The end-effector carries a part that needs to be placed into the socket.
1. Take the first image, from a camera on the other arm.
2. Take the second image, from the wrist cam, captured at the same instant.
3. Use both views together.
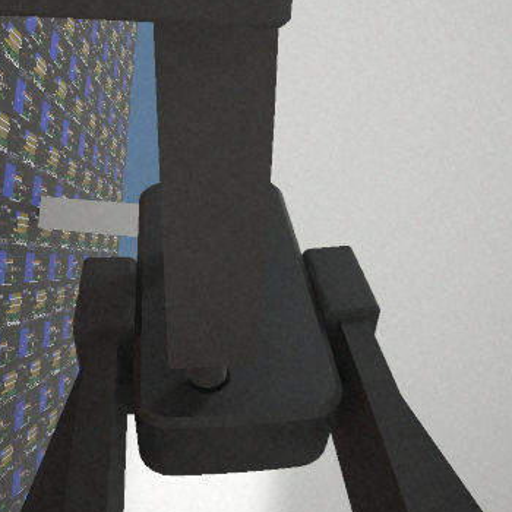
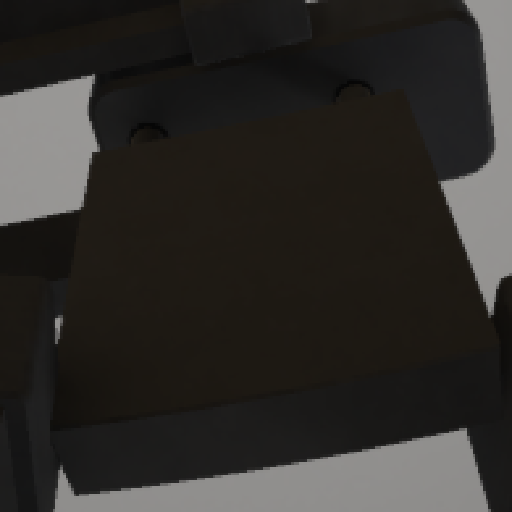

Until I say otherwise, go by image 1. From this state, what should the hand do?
It's lined up and straight, so push it straight in.
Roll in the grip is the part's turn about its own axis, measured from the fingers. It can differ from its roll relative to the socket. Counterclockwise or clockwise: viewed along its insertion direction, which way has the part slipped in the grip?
It has slipped counterclockwise in the grip.
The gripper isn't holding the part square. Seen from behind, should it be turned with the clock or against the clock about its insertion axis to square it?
It should be turned with the clock.
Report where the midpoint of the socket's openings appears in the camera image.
[200, 300]
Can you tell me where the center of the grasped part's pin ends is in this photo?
[200, 299]
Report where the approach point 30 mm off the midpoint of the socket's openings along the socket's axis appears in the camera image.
[202, 149]
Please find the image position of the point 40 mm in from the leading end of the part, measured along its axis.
[199, 84]
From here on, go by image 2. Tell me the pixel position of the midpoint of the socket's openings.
[251, 119]
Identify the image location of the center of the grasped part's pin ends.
[251, 120]
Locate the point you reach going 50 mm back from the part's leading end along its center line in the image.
[268, 315]
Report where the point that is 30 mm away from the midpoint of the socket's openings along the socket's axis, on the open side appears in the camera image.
[261, 224]
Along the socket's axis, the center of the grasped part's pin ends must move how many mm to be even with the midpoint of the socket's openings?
0.2 mm
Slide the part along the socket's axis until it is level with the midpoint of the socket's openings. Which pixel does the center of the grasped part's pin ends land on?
[251, 119]
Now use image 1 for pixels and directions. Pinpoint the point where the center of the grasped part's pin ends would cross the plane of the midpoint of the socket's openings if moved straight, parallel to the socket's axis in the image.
[200, 300]
